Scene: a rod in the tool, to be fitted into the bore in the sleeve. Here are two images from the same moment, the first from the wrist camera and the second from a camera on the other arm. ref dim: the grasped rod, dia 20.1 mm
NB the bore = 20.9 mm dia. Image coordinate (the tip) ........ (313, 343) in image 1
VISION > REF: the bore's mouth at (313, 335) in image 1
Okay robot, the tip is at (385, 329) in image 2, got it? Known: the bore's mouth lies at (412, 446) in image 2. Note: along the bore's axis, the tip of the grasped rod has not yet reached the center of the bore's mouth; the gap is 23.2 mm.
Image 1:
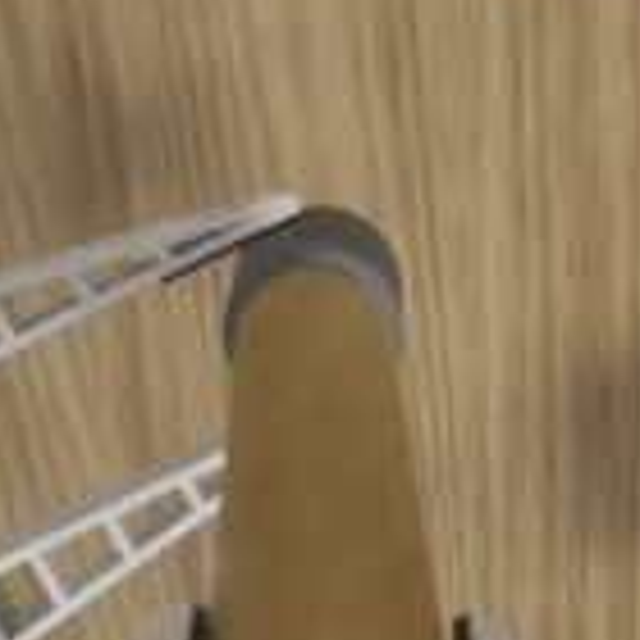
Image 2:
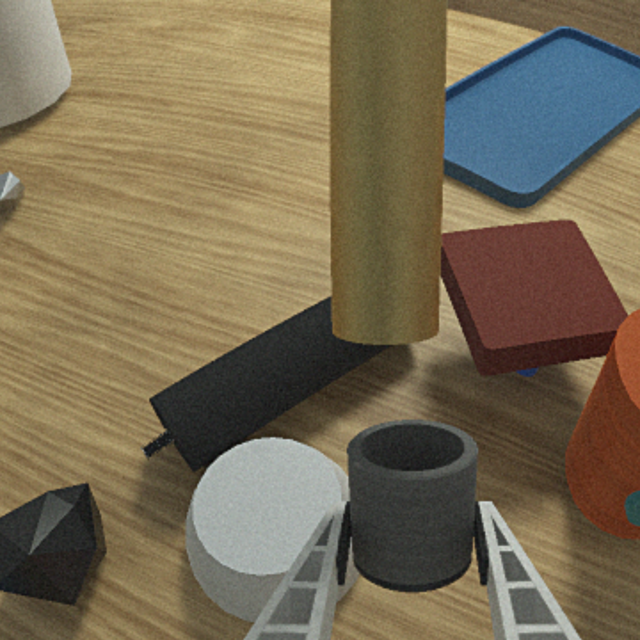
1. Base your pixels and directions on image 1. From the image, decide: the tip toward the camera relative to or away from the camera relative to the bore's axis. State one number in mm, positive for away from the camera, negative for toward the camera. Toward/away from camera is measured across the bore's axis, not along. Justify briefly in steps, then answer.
Image 1: tip at (313, 343), bore at (313, 335)
Image 2: tip at (385, 329), bore at (412, 446)
Let g be the gap along the axis, d the offset away from image 1's camera, and s the offset to the right in image 1
s ≈ 0.2 mm
In image 1 it looks 1.1 mm out along the axis: 0.29 g + 0.96 d = 1.1
In image 2 it looks 22.1 mm out along the axis: 0.89 g - 0.23 d + 0.39 s = 22.1
Solving: g = 23.2 mm, d = -5.9 mm
So: -5.9
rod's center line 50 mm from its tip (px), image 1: (319, 486)
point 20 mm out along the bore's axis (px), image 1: (309, 379)
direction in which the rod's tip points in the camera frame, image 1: [-0.03, -0.43, 0.90]
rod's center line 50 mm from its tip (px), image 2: (388, 63)
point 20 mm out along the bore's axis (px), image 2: (412, 350)
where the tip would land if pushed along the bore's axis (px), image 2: (387, 439)
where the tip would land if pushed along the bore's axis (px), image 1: (318, 295)
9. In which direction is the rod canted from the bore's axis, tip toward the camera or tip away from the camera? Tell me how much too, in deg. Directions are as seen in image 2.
toward, 2 degrees
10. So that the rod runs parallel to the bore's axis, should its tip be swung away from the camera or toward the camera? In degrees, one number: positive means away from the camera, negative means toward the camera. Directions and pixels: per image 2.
+2
